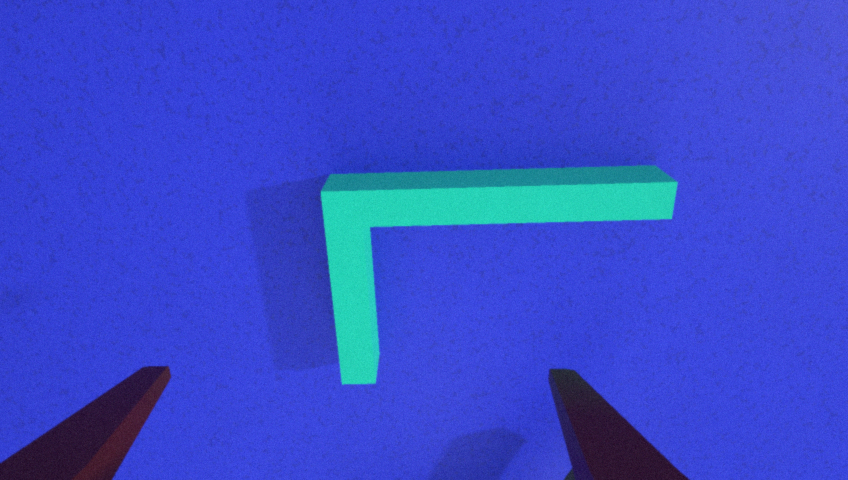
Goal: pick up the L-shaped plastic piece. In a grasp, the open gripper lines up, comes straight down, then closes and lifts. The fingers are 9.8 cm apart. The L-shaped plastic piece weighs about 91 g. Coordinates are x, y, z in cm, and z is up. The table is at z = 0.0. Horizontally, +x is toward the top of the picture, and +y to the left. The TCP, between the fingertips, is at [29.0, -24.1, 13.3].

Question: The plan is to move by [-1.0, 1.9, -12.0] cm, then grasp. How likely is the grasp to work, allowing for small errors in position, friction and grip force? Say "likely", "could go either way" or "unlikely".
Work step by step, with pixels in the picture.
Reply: Open fingertips: [243, 228] and [454, 229]
Their height above the table: 1.3 cm
Way in: clear.
The fingers overlap it by 1.3 cm from their tips.
Width at the pads: 1.6 cm
Once gripped, the pads press on it head-on.
Weight: about 91 g
Center of mass: [441, 234], 4.3 cm horizontally from the middle of where it's gripped
The pads can hold that.
Answer: likely
